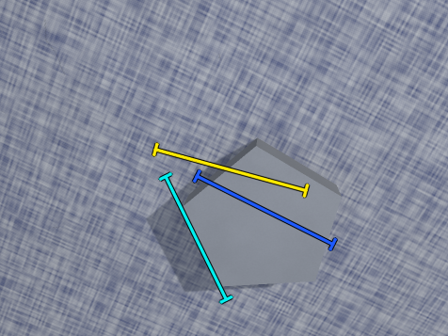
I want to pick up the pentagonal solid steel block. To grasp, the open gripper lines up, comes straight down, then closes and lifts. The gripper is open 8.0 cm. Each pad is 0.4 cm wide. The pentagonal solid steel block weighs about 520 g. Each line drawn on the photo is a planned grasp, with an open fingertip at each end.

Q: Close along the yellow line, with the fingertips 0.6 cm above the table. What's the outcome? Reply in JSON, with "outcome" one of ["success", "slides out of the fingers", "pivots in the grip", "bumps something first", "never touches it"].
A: {"outcome": "bumps something first"}
